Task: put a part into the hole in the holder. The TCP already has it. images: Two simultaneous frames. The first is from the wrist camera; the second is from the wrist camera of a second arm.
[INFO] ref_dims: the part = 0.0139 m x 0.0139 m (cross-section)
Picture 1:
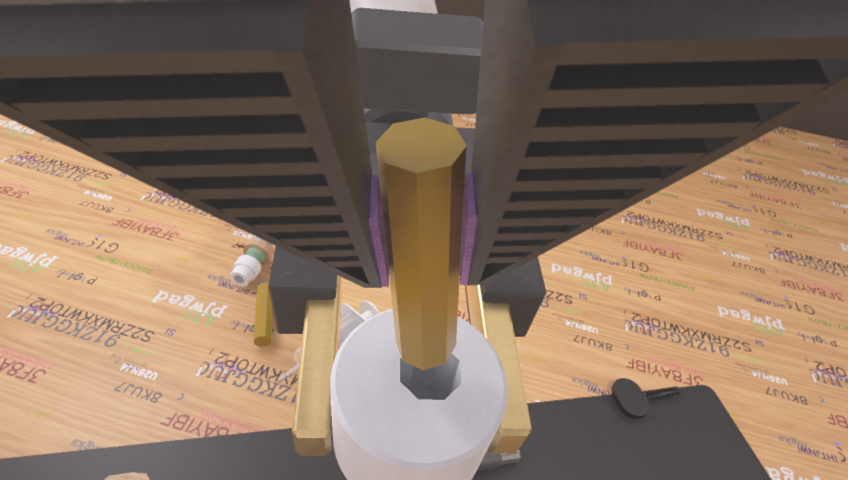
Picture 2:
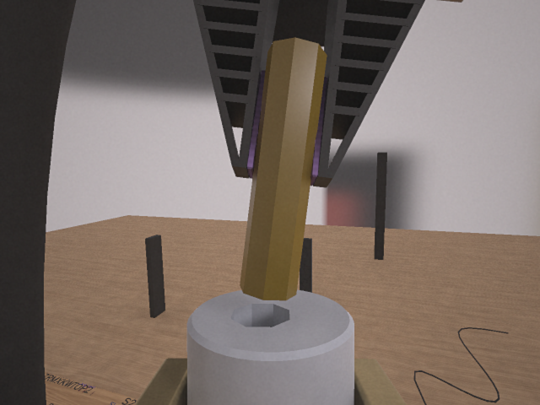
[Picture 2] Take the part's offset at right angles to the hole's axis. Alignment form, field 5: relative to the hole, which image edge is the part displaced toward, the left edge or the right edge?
Right edge

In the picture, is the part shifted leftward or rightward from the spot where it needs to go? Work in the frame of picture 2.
It's shifted rightward.

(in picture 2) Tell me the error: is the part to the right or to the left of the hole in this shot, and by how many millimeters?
To the right, 1.8 millimeters

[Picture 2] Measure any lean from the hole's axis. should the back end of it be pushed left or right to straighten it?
left

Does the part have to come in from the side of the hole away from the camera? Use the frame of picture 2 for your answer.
No
